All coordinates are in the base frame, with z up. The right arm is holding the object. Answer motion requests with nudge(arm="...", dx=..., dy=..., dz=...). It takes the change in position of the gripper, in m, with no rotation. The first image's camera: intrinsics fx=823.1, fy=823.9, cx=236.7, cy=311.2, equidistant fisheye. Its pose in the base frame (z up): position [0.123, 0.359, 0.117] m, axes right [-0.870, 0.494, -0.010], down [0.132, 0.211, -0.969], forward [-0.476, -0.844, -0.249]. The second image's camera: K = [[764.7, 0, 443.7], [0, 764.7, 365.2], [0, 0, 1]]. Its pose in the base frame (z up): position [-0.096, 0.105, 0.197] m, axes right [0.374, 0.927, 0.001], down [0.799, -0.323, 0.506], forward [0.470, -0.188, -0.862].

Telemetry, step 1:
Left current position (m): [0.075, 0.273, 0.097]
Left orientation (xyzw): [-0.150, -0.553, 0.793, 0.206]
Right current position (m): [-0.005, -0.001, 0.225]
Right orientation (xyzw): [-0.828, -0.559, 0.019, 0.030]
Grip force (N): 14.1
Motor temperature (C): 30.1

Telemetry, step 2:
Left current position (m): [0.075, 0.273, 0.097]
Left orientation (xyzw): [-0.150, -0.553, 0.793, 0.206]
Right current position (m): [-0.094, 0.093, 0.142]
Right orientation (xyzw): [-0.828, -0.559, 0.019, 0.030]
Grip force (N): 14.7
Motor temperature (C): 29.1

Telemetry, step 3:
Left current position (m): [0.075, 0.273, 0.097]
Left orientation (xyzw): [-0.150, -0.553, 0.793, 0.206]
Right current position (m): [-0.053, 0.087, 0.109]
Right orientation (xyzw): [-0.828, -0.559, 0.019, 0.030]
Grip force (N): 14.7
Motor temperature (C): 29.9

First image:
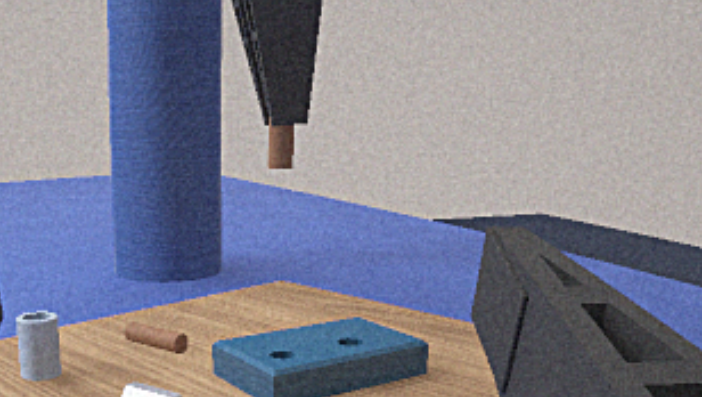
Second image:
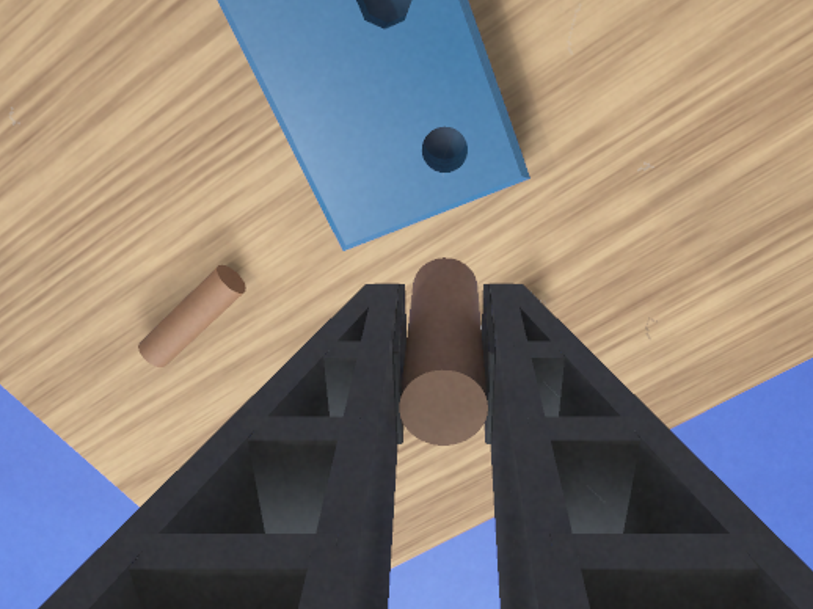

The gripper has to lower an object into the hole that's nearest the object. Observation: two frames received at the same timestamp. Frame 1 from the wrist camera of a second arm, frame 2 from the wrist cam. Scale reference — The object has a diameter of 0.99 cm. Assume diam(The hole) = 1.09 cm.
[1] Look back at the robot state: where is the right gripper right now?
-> [-0.053, 0.087, 0.109]

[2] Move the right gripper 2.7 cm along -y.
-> nudge(arm="right", dx=0.000, dy=-0.027, dz=0.000)
